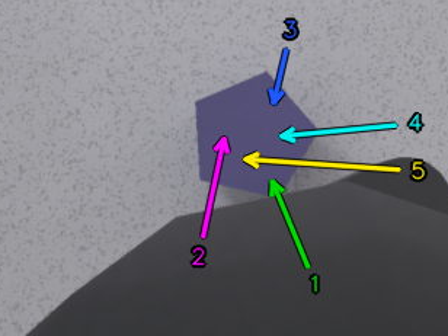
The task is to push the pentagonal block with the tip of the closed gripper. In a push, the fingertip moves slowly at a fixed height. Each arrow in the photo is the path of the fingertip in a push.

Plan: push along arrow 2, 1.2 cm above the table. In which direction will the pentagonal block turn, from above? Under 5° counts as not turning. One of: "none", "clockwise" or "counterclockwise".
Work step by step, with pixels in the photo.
The push goes from [203, 236] to [224, 138].
In the photo, it goes mostly up.
The center of mass is at [254, 138].
The push's line passes left of the center of mass.
Pushing up, left of the center of mass, turns it clockwise.
Answer: clockwise
